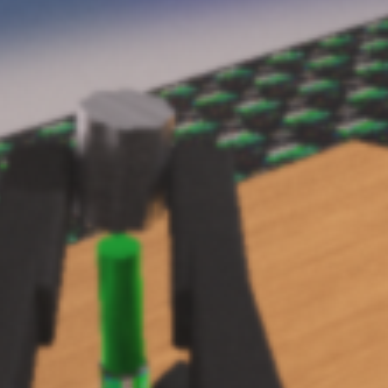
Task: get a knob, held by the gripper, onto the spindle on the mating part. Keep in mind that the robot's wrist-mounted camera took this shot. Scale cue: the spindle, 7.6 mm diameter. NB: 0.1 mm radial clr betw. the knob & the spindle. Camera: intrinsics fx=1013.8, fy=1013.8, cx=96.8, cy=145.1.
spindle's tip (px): (118, 246)
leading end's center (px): (117, 211)
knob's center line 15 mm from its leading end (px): (124, 129)
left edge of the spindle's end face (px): (96, 247)
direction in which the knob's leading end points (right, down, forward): [-0.07, 0.89, 0.44]
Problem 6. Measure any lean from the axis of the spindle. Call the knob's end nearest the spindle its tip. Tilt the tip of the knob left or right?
Right
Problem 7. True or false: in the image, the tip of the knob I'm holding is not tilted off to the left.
False
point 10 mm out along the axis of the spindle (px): (116, 193)
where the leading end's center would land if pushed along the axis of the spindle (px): (118, 245)
